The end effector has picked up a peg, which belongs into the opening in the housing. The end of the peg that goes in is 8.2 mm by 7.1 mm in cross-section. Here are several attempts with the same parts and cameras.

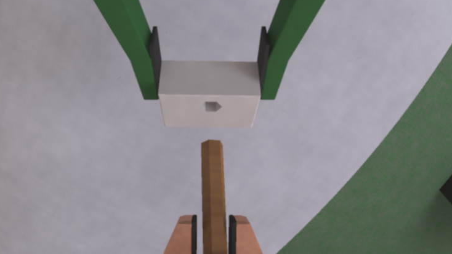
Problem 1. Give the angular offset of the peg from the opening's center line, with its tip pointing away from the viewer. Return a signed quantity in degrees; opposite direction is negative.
0

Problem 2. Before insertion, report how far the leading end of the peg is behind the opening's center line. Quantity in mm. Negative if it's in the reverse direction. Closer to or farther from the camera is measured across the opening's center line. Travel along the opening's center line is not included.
-3.7
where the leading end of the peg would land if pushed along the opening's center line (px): [211, 101]

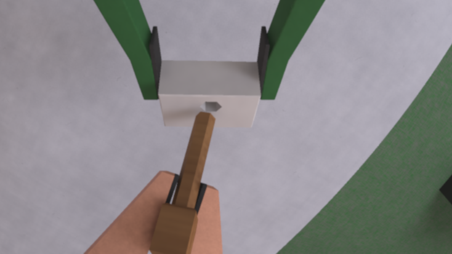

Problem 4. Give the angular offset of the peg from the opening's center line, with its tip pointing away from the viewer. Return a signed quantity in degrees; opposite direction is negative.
+7

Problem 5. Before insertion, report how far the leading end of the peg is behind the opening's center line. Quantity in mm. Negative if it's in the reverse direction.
+3.4
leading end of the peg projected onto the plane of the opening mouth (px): [205, 110]

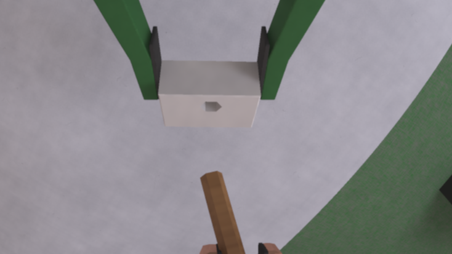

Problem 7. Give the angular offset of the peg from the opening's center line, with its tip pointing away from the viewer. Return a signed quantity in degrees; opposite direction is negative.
0

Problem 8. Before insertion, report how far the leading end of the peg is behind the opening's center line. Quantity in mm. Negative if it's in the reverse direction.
+0.1
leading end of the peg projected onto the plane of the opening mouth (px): [211, 106]

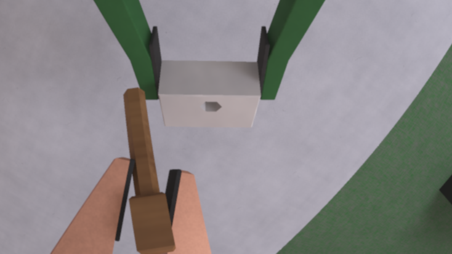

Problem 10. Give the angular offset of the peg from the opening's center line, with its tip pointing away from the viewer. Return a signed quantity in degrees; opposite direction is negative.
0

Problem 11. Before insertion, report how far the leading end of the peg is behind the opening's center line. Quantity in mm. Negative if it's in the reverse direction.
-7.5
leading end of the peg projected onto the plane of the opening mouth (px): [134, 90]

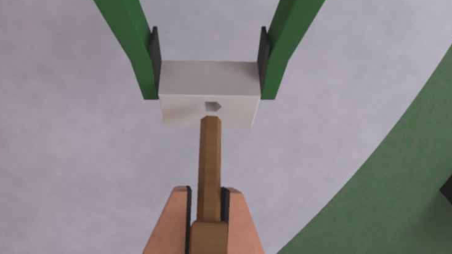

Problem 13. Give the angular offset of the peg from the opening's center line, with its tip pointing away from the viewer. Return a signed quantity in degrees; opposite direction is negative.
0

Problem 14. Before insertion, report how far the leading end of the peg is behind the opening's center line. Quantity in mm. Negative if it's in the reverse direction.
-0.2
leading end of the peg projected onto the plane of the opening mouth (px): [211, 106]

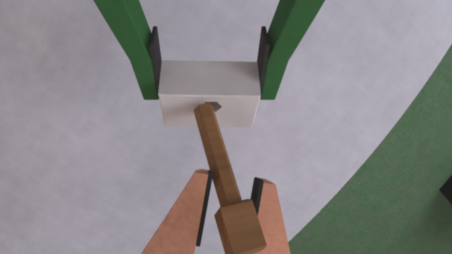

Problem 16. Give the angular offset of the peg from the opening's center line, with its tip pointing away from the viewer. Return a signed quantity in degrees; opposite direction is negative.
-1

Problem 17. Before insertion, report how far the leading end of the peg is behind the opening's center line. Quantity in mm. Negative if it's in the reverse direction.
-0.6
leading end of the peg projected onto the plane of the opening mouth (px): [203, 105]

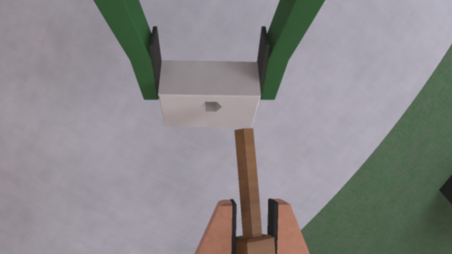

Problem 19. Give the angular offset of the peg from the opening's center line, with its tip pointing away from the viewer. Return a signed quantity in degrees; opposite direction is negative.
-18

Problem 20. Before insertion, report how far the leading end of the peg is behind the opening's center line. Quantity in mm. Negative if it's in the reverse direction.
-1.3
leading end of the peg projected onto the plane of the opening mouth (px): [242, 104]

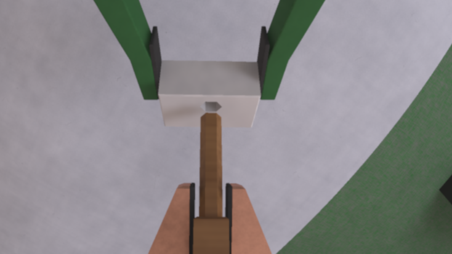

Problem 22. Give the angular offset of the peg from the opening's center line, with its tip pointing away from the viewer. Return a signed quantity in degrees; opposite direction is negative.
0

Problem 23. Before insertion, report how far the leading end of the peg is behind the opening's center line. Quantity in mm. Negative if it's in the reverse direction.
0.0
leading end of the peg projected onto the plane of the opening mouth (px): [210, 106]
